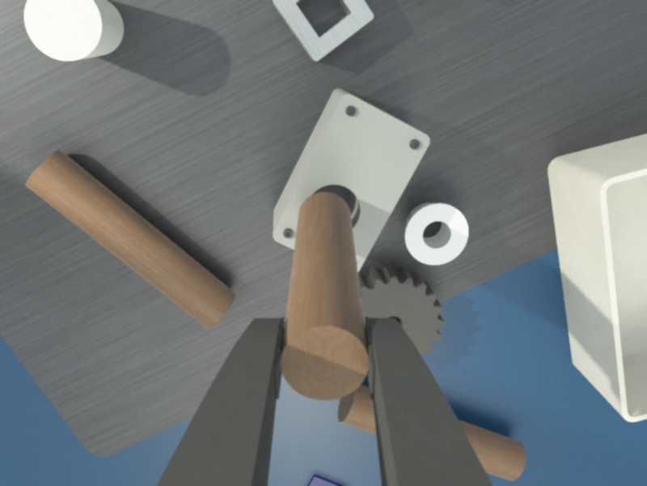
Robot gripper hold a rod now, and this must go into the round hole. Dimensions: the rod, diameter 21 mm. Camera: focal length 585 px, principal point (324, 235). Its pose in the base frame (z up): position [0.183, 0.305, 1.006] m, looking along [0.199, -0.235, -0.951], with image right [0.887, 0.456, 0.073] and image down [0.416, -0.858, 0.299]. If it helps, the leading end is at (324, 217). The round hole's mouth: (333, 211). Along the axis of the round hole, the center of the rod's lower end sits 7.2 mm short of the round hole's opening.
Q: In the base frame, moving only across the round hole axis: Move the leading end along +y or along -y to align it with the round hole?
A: +y
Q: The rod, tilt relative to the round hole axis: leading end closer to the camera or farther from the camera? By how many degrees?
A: 3° closer
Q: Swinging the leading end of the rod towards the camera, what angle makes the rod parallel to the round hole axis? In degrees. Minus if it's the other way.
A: -3
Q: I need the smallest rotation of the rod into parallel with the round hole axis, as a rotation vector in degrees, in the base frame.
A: [-6, 2, 0]
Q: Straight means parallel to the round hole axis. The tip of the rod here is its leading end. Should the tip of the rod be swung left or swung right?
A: It should be swung left.
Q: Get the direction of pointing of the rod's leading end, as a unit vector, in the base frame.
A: [0.03, 0.10, -0.99]
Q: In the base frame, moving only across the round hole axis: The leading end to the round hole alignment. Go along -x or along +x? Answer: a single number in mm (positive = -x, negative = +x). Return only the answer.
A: -3.4
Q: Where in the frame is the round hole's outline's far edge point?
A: (340, 235)
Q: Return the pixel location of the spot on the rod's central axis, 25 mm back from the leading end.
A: (324, 241)
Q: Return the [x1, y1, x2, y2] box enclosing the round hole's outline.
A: [306, 184, 360, 237]
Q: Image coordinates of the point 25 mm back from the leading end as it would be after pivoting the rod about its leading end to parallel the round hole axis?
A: (329, 236)
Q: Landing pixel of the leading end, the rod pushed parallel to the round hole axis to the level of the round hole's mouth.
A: (323, 212)
